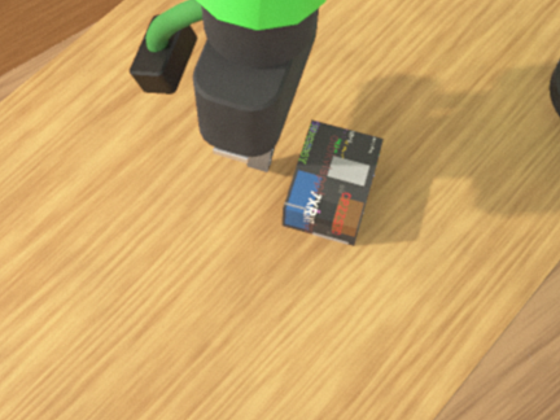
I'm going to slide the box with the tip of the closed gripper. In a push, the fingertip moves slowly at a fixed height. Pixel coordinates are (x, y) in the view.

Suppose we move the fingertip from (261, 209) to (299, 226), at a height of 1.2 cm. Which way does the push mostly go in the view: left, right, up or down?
right

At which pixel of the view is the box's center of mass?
(332, 182)

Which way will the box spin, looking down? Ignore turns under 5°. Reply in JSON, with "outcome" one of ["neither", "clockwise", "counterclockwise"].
{"outcome": "counterclockwise"}
